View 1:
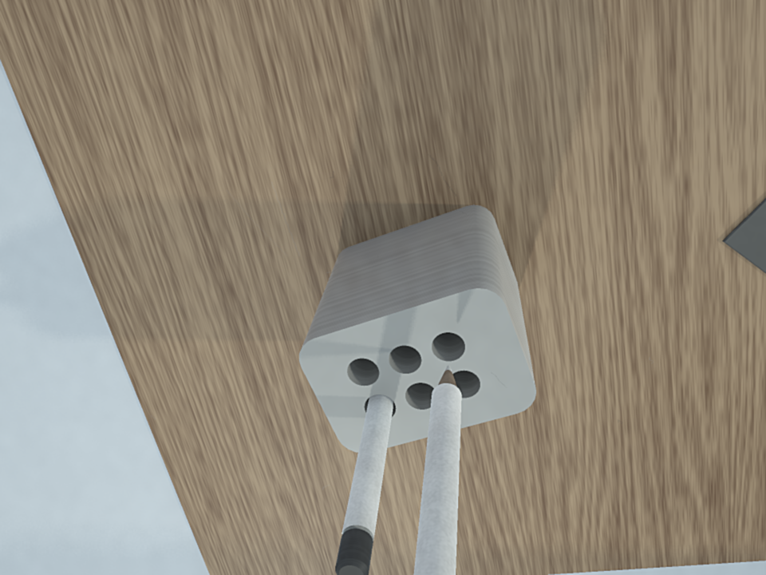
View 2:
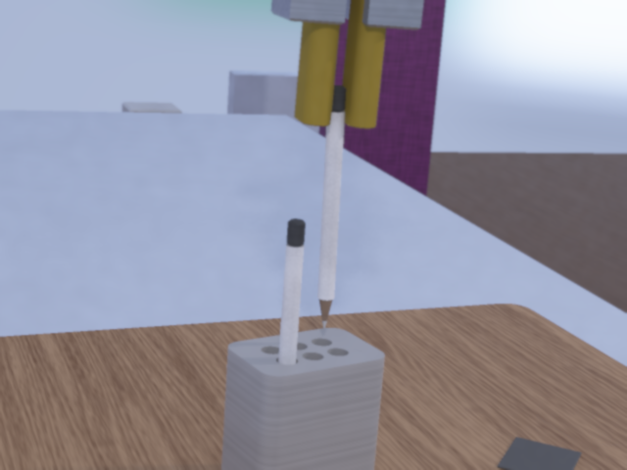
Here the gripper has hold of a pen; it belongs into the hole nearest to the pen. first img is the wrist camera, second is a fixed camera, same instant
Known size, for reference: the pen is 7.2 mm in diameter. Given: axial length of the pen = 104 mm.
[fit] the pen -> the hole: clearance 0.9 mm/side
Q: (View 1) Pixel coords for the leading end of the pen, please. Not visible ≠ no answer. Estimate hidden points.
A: (448, 366)

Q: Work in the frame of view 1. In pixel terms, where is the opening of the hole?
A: (448, 346)

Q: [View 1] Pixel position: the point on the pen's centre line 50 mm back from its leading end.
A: (439, 499)

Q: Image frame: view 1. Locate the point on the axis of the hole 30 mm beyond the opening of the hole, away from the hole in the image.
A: (446, 412)

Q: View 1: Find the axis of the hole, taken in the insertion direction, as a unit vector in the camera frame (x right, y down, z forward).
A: [0.10, -0.43, 0.90]

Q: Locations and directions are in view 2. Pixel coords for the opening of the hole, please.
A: (321, 342)

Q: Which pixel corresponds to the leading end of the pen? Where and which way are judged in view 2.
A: (324, 327)

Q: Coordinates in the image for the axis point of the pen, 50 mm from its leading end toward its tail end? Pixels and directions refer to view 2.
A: (330, 214)

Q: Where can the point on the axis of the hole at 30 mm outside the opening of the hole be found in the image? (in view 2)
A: (326, 275)

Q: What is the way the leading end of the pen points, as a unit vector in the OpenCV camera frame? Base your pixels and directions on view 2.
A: [-0.05, 0.96, 0.26]

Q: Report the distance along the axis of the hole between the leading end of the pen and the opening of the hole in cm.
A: 0.7 cm

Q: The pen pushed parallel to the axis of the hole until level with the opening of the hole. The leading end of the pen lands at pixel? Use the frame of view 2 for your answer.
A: (323, 343)

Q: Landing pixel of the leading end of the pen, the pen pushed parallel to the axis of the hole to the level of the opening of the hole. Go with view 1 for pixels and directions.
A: (449, 352)

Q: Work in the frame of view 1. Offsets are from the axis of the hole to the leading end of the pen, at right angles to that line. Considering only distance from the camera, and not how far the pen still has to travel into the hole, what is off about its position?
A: It is too far from the camera

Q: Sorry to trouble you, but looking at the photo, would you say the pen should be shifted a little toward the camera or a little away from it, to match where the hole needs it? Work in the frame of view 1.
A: toward

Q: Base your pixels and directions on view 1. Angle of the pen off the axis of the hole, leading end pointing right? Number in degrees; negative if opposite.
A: 1
